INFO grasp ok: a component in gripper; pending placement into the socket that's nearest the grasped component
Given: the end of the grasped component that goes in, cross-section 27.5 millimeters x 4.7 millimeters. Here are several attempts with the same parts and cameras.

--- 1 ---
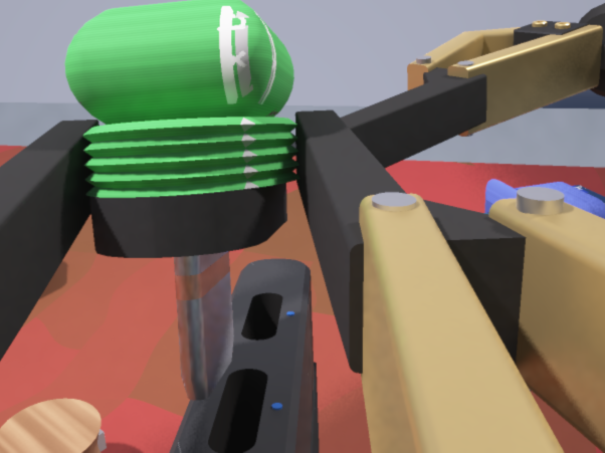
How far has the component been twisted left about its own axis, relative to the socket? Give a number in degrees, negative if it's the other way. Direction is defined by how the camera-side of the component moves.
3
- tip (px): (211, 377)
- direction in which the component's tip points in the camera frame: [0.06, 1.00, 0.02]

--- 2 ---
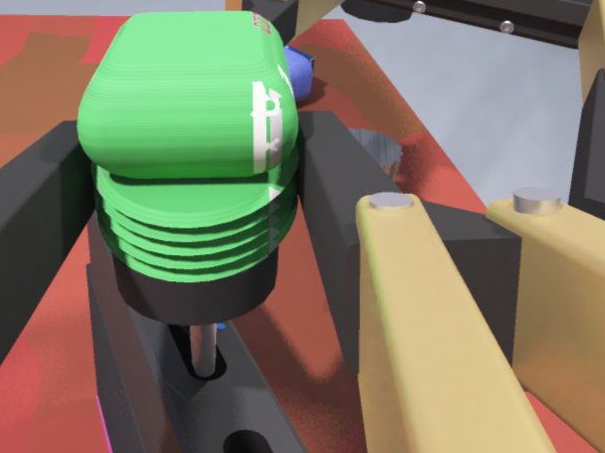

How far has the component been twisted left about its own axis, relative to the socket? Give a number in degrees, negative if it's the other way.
20
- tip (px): (206, 338)
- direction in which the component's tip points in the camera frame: [0.02, 0.89, 0.45]

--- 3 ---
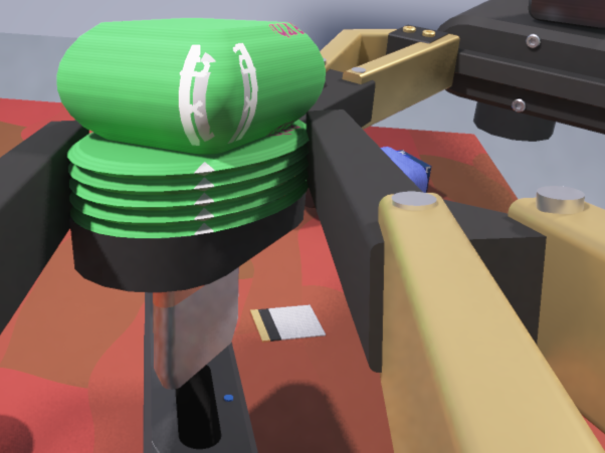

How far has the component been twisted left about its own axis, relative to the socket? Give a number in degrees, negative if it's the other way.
37
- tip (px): (198, 361)
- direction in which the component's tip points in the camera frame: [-0.02, 0.97, 0.25]

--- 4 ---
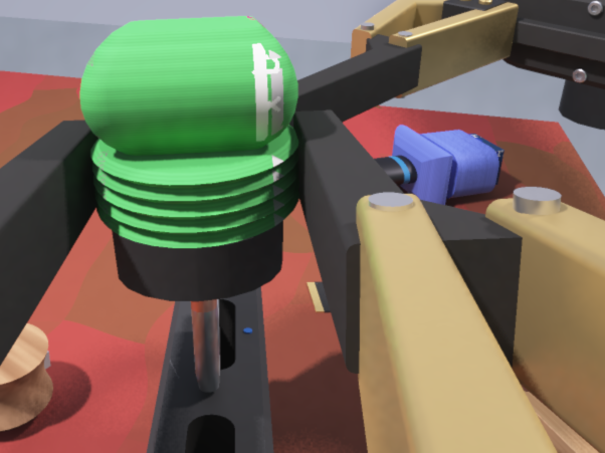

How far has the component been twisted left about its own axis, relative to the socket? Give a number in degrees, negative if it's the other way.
-2
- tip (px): (209, 359)
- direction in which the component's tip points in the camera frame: [0.04, 0.96, 0.27]

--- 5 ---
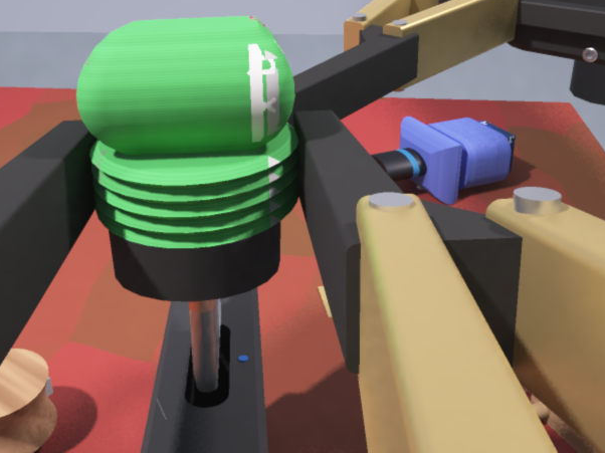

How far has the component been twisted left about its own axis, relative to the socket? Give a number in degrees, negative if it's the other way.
0
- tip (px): (209, 359)
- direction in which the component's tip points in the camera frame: [0.04, 0.96, 0.27]
